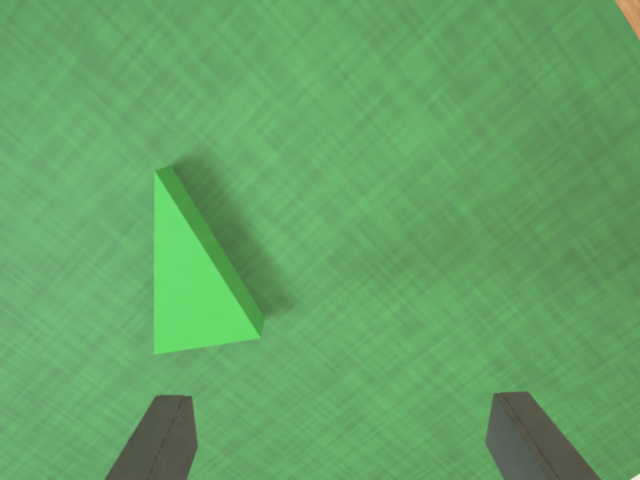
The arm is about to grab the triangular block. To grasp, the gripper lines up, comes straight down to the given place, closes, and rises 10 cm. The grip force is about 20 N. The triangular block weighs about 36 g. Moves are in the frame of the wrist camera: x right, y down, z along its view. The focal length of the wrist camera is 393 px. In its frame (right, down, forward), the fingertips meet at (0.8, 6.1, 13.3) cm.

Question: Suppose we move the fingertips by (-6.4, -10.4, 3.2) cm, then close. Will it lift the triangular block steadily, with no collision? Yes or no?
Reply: No

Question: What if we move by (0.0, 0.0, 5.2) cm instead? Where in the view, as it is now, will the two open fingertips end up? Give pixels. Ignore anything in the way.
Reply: (230, 370) and (441, 368)

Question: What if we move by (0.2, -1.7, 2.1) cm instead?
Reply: (218, 352) and (472, 350)

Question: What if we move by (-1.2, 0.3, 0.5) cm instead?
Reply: (166, 422) and (448, 419)

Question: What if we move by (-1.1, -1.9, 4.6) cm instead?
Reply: (202, 332) and (420, 331)

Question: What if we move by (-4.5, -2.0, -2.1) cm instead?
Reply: (12, 385) and (363, 381)
